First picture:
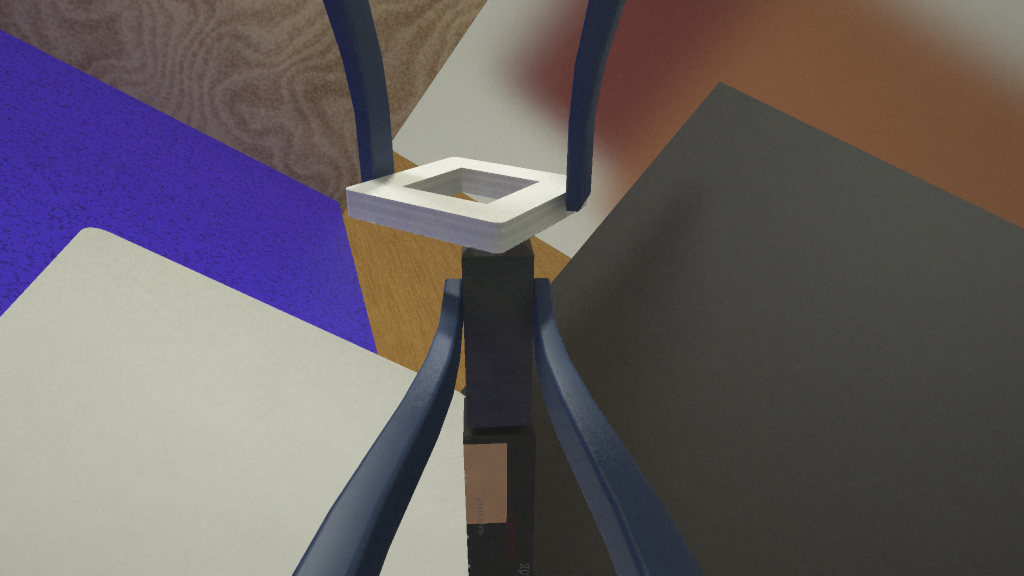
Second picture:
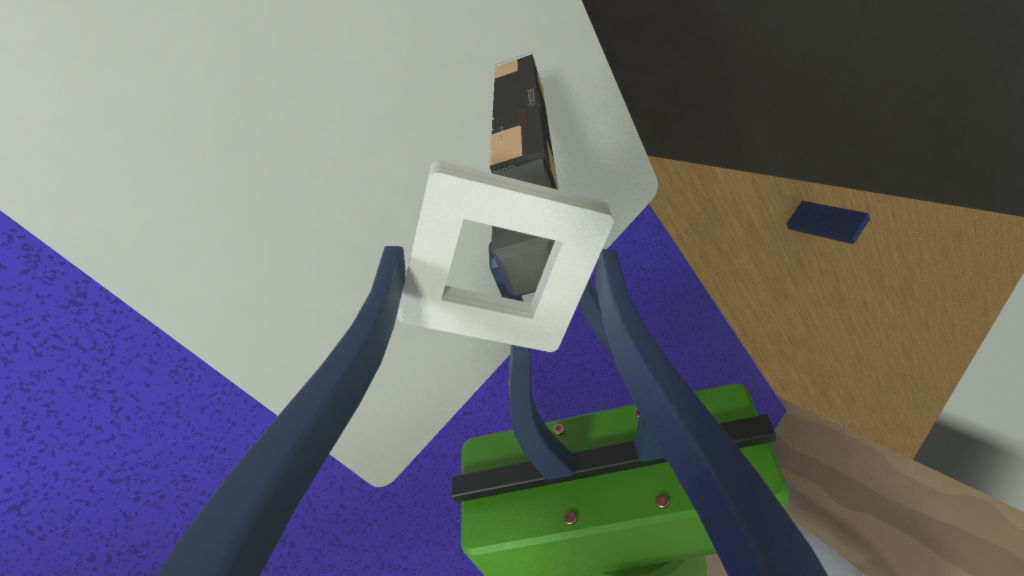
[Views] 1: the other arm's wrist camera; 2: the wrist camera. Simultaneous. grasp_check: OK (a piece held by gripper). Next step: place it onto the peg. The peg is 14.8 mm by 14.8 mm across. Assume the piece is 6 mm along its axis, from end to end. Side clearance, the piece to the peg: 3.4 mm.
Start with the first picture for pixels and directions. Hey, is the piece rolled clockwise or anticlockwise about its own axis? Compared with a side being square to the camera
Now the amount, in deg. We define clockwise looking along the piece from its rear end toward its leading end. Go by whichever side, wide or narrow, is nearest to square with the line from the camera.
Clockwise, 35°
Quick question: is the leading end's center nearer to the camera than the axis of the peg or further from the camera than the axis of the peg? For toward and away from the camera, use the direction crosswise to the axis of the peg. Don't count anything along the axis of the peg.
Further
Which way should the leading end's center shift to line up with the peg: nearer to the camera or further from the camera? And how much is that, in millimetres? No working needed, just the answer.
Nearer, 8.1 mm
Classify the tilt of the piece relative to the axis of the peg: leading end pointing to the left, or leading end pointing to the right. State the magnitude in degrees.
Left, 1°
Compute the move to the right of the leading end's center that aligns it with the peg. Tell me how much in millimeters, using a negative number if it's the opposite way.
5.0
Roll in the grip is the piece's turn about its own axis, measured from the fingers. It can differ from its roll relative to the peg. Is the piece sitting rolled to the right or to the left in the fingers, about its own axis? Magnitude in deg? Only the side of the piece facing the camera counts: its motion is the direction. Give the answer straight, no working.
Left, 15°
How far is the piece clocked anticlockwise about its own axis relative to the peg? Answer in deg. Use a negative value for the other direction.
-35
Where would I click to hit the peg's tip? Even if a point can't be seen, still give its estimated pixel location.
(496, 234)
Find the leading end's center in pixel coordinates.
(472, 210)
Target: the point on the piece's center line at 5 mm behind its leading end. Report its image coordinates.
(472, 188)
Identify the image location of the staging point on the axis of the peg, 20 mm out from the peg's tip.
(495, 139)
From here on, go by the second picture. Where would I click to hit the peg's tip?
(530, 272)
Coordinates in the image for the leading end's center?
(499, 257)
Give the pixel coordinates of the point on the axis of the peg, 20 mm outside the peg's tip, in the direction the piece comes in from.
(534, 325)
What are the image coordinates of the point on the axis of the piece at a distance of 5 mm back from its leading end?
(500, 269)
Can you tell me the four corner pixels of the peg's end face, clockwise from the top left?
(501, 260), (546, 247), (559, 283), (516, 295)
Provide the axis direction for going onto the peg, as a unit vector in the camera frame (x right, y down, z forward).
[-0.01, -0.58, 0.81]
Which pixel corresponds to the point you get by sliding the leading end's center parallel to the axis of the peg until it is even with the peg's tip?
(499, 250)
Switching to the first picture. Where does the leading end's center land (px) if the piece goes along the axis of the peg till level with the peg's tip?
(473, 223)
